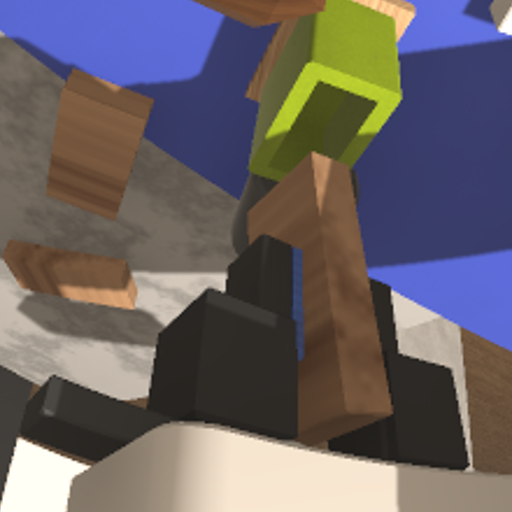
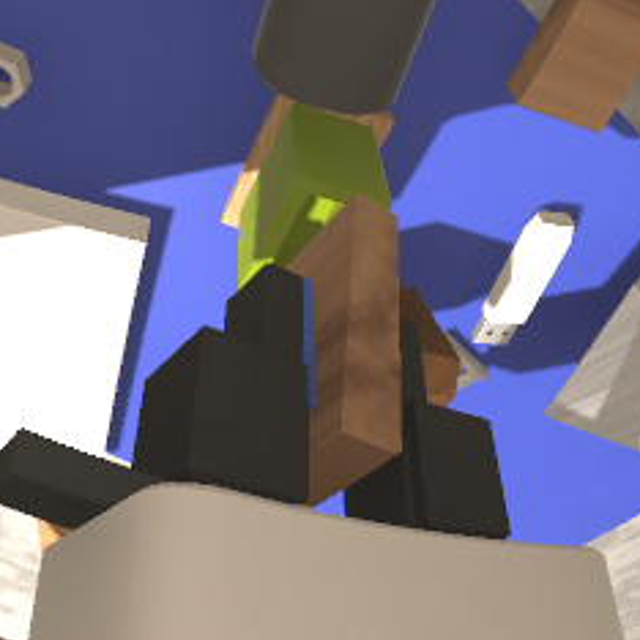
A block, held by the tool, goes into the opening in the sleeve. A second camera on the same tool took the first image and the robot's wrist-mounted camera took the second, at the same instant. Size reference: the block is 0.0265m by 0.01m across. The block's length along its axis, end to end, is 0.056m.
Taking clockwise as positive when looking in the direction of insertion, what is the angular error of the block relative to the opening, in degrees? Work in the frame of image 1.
12°
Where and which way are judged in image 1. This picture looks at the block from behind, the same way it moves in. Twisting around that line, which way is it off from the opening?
Clockwise.
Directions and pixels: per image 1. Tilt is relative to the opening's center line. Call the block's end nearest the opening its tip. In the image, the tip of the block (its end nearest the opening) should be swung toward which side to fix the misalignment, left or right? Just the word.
right
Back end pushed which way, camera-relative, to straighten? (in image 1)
Toward the camera.
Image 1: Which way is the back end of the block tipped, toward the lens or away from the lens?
Away from the lens
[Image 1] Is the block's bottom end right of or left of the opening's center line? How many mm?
Left, 4.4 mm
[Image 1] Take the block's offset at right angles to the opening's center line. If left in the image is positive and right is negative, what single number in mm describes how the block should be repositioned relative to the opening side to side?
-4.4 mm
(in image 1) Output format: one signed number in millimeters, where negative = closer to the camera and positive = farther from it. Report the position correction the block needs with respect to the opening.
-9.8
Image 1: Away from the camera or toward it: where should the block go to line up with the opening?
Toward it
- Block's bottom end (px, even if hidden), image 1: (295, 188)
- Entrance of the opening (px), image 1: (319, 136)
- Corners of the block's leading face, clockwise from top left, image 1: (249, 210), (311, 151), (345, 164), (282, 220)
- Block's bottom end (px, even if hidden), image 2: (337, 243)
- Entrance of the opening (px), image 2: (311, 252)
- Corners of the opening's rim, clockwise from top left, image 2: (308, 194), (369, 211), (314, 303), (257, 289)
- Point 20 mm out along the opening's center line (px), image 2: (318, 319)
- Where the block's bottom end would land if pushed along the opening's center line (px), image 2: (334, 219)
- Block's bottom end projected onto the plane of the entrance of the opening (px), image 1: (298, 163)
